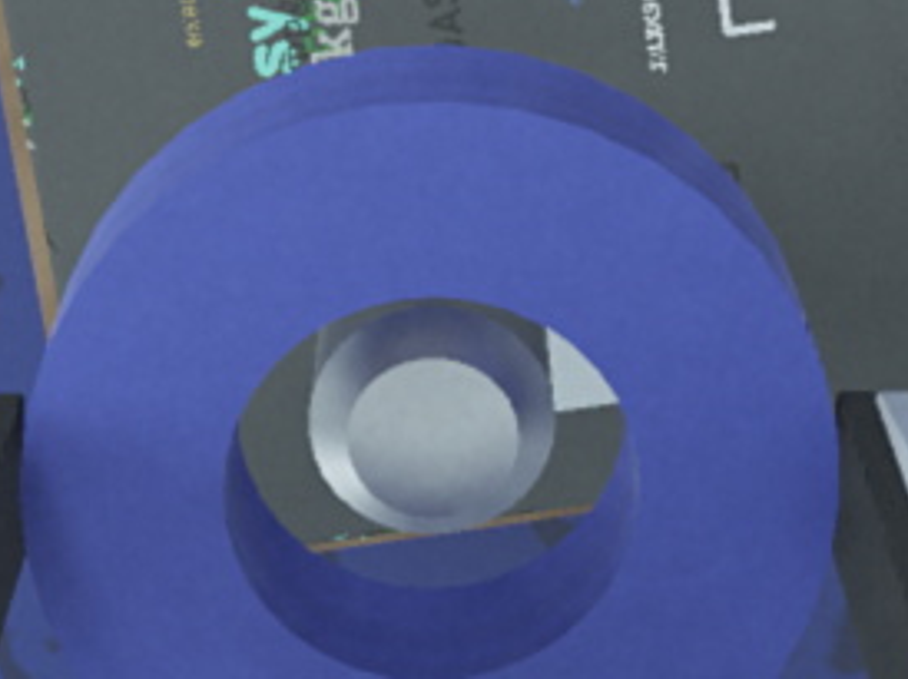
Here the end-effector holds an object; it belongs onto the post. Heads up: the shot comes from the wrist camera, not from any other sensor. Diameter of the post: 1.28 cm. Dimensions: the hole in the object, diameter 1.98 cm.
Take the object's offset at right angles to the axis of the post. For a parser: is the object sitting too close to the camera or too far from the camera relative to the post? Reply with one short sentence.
It is too close to the camera.

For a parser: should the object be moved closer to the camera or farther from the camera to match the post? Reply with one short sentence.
It should be moved farther from the camera.
